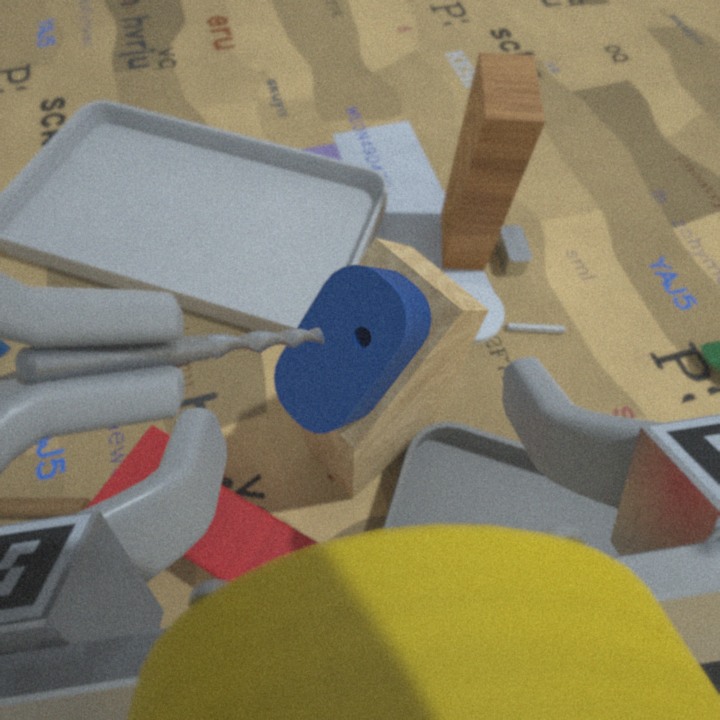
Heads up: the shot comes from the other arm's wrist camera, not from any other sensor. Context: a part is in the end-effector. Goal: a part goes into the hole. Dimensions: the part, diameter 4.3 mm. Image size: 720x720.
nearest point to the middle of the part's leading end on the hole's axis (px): x=327, y=341
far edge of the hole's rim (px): x=352, y=338
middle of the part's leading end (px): x=319, y=336
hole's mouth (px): x=361, y=337
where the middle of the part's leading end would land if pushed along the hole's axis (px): x=355, y=332
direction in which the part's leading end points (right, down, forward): [0.50, -0.12, 0.86]
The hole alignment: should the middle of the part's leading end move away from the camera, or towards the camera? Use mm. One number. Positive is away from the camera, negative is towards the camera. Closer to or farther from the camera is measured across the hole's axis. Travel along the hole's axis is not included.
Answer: -1.8
